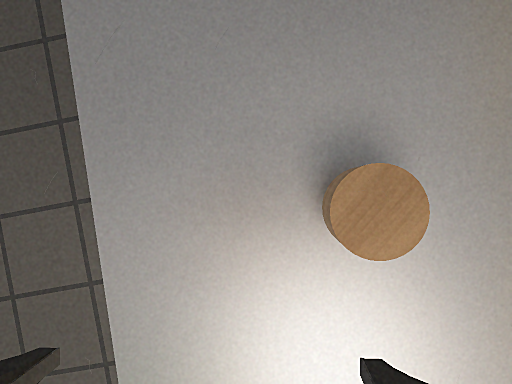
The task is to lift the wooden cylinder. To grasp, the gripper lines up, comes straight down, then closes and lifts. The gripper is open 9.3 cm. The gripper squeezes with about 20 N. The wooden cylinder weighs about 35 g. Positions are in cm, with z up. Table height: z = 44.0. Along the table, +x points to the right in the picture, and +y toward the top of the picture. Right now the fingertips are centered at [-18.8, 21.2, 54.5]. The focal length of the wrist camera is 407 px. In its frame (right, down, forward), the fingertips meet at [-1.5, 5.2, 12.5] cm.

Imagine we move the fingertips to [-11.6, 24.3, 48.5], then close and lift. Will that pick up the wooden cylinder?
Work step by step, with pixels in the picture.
Open fingertips: [287, 235] and [500, 239]
Their height above the table: 4.5 cm
Way in: clear.
Between the pads: nothing. They close 1.0 cm short of it.
Answer: No

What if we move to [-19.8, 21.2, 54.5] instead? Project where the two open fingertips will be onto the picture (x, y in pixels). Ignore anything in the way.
[29, 355] and [326, 365]

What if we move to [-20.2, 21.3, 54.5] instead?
[18, 351] and [313, 361]

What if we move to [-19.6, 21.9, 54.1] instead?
[40, 329] and [330, 338]
